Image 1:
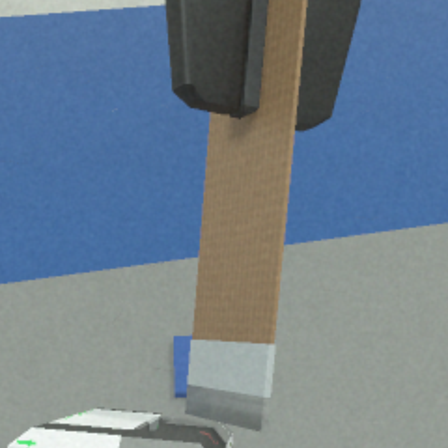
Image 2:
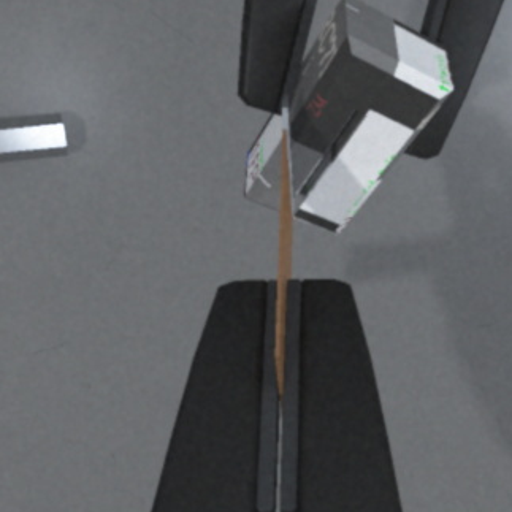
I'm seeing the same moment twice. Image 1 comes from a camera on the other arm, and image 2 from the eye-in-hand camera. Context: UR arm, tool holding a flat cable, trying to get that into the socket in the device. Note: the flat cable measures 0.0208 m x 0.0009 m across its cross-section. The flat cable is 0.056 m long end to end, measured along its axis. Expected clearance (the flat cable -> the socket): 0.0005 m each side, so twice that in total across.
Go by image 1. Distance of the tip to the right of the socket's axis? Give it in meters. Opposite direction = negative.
0.0084

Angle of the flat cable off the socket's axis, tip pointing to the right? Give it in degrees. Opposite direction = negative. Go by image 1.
0

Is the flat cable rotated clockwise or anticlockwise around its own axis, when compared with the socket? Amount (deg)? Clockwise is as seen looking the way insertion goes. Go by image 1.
30° anticlockwise
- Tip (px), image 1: (222, 422)
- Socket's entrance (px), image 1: (156, 422)
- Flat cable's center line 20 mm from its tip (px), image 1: (237, 258)
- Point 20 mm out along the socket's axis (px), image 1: (168, 259)
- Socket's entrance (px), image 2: (329, 156)
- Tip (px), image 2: (288, 143)
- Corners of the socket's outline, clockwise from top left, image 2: (355, 111), (364, 116), (306, 197), (297, 193)
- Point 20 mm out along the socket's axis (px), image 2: (331, 231)
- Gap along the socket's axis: 0.0007 m
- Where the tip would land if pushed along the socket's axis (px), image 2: (288, 140)
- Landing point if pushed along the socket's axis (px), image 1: (222, 428)
